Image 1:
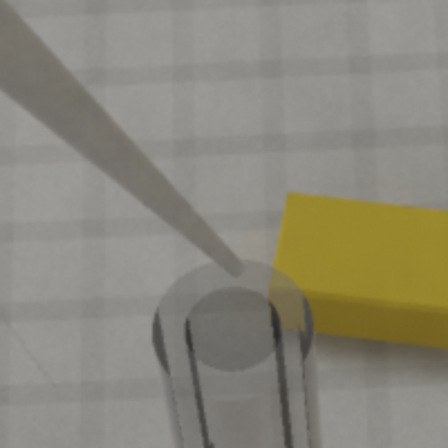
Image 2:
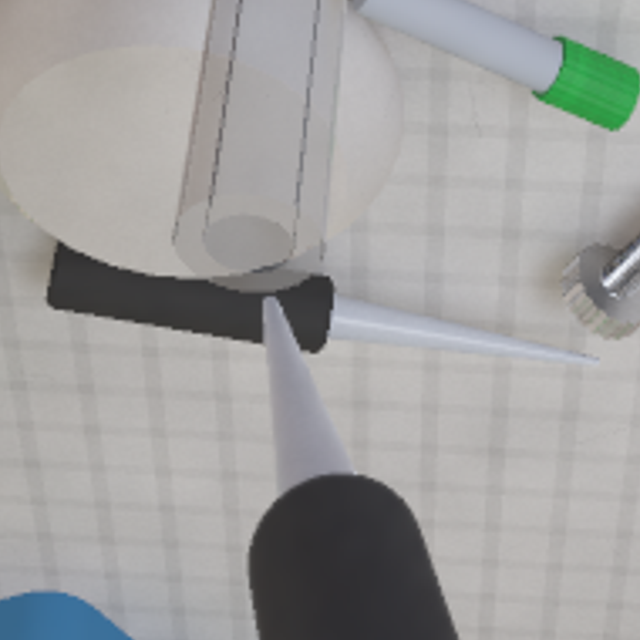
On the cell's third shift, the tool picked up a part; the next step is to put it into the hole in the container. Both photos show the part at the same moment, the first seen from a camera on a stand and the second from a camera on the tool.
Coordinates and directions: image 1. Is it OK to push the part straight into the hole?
Not yet. Tilt the part's rear end 31° to the right and 16° toward the viewer, pivoting on its tip. Shift the part 1 mm to the left and 2 mm toward the viewer. Then push it straight in.
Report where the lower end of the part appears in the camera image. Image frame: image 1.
[238, 270]
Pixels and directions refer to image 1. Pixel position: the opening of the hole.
[232, 328]
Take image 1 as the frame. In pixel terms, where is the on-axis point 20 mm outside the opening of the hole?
[217, 211]
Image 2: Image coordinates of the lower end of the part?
[270, 303]
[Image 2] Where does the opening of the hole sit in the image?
[248, 244]
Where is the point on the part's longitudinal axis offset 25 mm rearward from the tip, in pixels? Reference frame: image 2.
[300, 422]
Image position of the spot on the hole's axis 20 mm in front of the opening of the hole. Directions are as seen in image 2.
[224, 435]
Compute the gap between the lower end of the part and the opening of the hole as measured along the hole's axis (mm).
6
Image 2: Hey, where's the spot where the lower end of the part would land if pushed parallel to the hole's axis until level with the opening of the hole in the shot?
[276, 251]
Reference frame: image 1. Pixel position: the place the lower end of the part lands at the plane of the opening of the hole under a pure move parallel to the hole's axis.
[242, 303]
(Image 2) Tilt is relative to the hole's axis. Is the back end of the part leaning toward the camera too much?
Yes
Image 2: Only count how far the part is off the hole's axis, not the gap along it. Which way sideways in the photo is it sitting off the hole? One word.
right
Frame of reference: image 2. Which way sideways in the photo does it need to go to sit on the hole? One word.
left
